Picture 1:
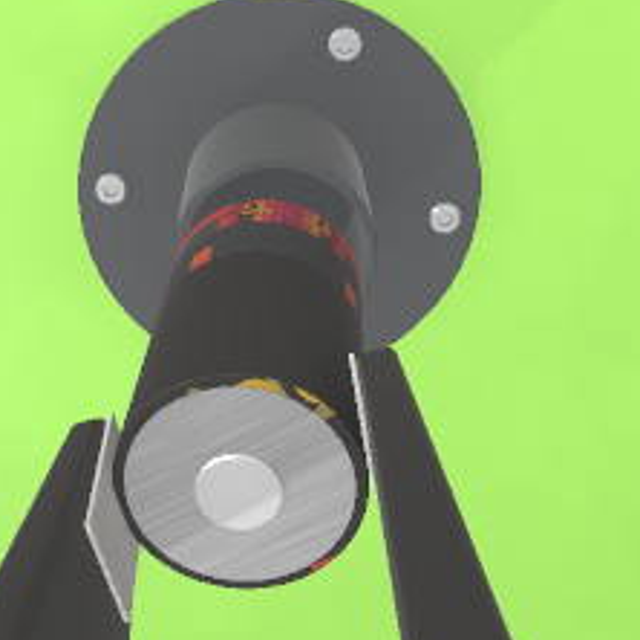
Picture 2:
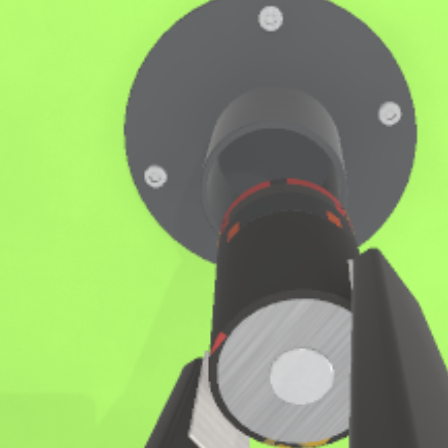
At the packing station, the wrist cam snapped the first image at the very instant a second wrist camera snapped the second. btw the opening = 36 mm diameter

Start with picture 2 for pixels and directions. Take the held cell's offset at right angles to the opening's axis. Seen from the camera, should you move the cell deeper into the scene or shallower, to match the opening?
Shallower

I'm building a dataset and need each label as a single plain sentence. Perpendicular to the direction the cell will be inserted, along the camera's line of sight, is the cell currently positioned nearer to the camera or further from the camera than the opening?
It is positioned further from the camera.

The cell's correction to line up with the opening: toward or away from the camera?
Toward

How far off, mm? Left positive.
-3.5 mm

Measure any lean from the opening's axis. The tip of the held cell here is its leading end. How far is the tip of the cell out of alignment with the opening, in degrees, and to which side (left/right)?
3 degrees, left

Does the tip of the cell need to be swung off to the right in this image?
Yes.

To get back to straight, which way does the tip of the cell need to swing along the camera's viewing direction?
Toward the camera
